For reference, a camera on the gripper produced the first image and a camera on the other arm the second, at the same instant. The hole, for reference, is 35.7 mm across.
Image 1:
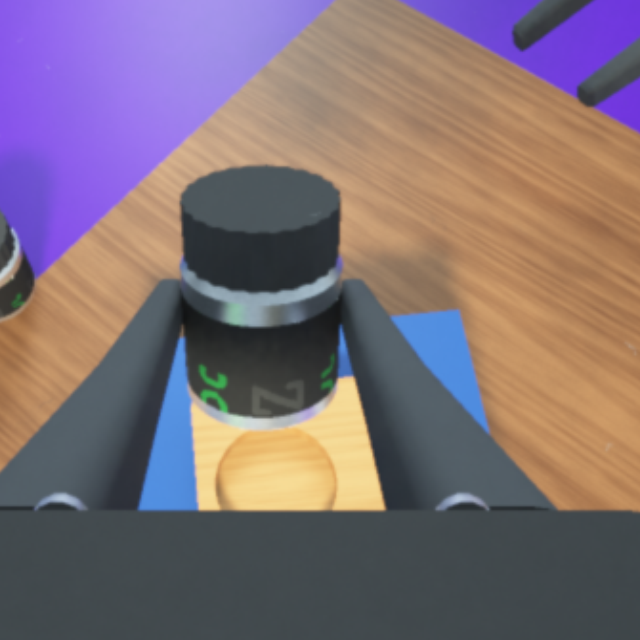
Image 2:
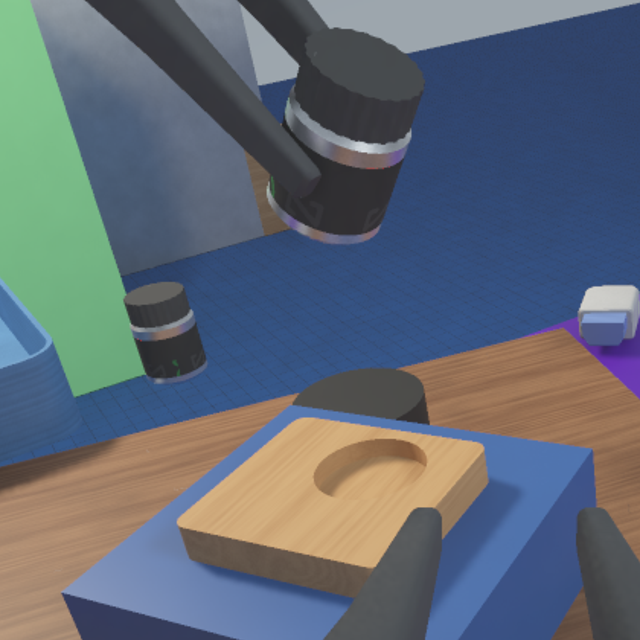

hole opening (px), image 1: x=276, y=483
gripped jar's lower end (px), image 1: x=262, y=387
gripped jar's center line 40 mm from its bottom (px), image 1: x=260, y=217
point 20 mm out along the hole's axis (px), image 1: x=277, y=463
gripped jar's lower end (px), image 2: x=323, y=211
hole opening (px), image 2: x=370, y=467
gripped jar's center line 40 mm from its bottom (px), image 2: x=361, y=79
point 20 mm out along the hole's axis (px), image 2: x=358, y=411
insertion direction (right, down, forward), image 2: [0.10, 0.83, 0.54]
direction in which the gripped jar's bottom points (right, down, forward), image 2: [-0.36, 0.61, 0.71]
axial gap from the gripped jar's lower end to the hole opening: 80 mm
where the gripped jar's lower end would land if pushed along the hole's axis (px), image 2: x=374, y=460
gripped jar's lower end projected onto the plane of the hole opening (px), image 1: x=262, y=487
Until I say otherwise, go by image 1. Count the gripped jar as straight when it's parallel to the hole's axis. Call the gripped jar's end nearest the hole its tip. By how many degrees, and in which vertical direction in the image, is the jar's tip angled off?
31° down
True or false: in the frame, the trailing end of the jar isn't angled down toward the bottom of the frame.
True
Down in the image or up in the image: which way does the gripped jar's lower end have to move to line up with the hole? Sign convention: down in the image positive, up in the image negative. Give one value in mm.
-1
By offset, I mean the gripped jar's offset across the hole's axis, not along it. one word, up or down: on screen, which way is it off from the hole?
down
